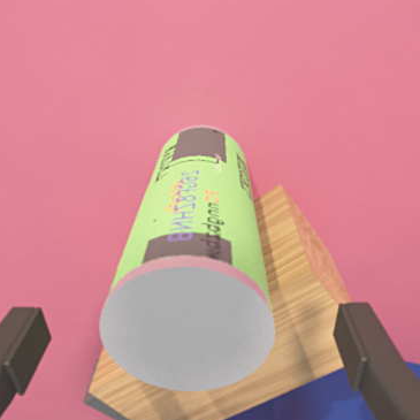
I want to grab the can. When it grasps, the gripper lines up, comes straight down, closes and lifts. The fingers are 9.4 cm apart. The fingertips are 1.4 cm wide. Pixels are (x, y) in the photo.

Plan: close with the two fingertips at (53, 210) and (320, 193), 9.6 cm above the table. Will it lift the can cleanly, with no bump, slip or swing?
No
